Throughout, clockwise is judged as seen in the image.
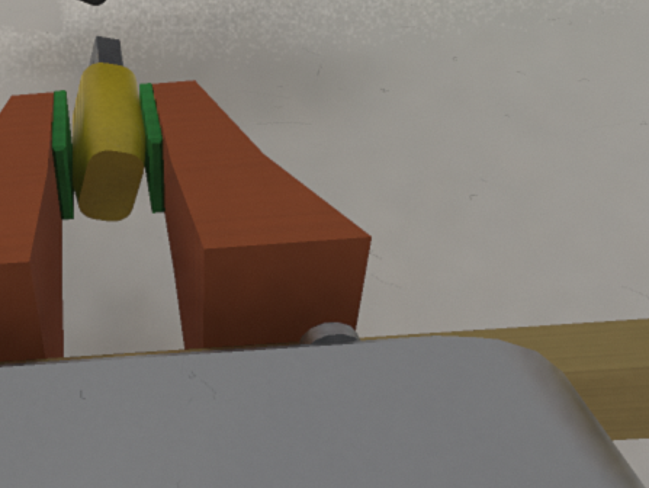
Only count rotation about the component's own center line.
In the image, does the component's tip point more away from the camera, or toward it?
Away
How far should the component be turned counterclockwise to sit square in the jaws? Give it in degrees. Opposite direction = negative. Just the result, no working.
16
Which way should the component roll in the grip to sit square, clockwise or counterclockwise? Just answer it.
Counterclockwise
